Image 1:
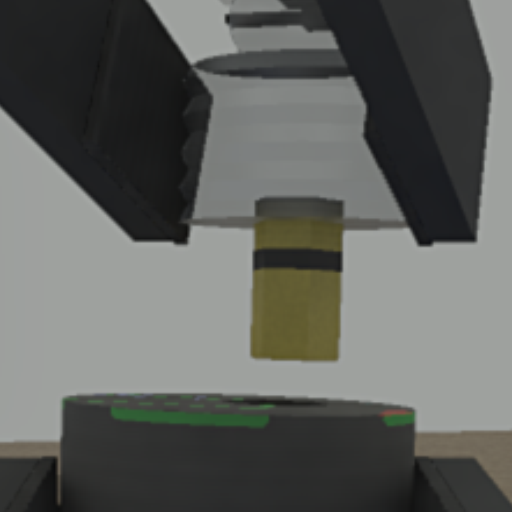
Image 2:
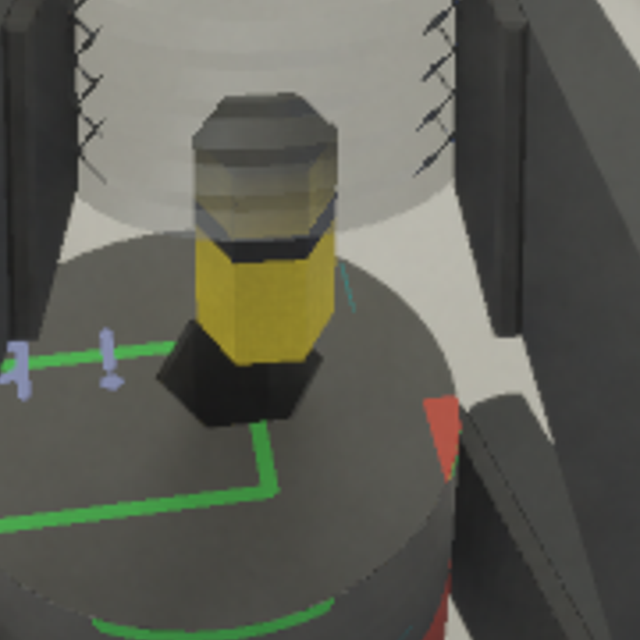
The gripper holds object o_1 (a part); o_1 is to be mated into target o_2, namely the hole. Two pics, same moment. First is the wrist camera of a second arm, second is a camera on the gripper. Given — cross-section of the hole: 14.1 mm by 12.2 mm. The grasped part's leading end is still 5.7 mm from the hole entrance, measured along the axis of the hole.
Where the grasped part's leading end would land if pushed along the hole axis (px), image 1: [292, 403]
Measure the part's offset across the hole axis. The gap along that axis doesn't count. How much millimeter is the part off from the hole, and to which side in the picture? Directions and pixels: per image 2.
2.3 mm to the right
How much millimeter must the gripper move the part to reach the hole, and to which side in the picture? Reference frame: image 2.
2.3 mm to the left
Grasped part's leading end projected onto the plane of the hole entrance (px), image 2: [265, 367]
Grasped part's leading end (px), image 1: [293, 360]
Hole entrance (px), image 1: [276, 402]
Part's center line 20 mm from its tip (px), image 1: [298, 206]
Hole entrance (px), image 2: [240, 367]
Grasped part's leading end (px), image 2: [265, 320]
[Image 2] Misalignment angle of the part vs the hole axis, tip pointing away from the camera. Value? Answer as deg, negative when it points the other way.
0
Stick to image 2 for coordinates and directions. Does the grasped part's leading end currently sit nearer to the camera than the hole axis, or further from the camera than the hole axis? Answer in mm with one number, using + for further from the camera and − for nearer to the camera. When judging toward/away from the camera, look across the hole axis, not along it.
-0.1
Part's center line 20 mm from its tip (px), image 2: [265, 140]
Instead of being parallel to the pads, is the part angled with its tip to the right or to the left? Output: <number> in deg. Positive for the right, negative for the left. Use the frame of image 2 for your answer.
0
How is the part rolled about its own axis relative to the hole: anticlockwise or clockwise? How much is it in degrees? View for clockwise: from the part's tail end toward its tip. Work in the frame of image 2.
4° clockwise
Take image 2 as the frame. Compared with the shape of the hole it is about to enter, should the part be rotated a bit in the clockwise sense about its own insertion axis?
No
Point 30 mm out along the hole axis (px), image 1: [283, 174]
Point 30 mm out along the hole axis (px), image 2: [237, 98]
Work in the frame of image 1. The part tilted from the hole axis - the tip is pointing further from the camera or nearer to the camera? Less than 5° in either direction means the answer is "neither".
neither
